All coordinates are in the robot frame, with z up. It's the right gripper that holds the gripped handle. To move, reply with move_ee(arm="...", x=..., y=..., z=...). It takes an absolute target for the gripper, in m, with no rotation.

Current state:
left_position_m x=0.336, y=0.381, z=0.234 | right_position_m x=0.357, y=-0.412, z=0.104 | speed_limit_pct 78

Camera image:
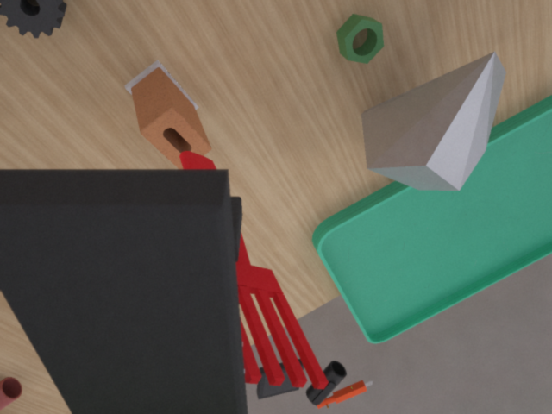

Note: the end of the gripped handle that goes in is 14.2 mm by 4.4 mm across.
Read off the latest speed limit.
78%
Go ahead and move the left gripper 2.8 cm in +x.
move_ee(arm="left", x=0.364, y=0.381, z=0.234)
